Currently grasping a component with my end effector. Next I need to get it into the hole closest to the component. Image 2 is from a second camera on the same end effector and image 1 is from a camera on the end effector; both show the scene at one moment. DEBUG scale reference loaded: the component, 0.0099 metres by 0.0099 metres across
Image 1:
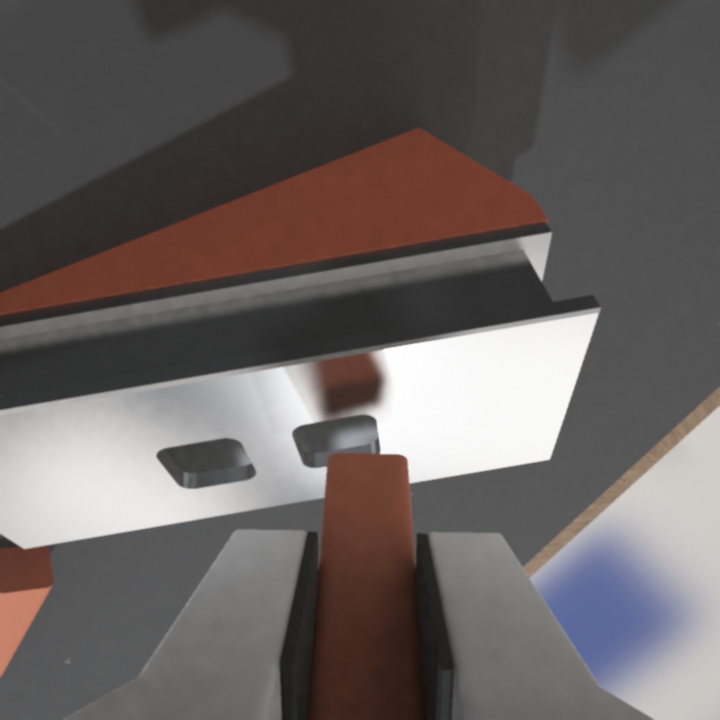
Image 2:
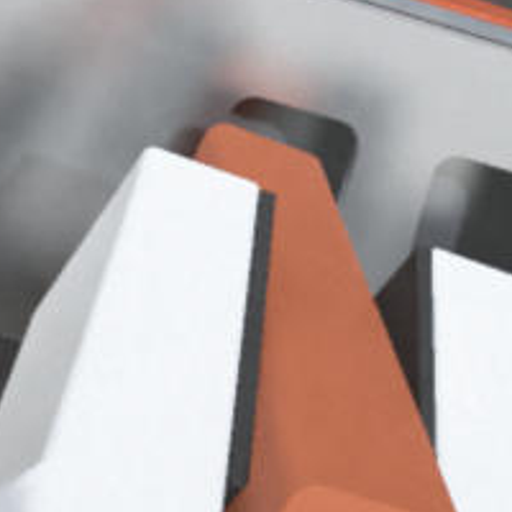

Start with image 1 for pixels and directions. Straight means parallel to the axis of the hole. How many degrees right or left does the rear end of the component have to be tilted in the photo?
8° right.
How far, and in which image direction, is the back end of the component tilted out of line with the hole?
8° to the left
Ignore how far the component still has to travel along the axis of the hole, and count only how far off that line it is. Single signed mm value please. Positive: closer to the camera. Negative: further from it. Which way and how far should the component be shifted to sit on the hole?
-0.8
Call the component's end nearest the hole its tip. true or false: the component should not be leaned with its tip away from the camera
true
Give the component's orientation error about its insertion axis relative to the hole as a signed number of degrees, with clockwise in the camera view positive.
6°
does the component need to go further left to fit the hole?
yes
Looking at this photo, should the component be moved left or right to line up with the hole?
It should be moved left.
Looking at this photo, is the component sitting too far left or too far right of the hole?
It's sitting too far right.
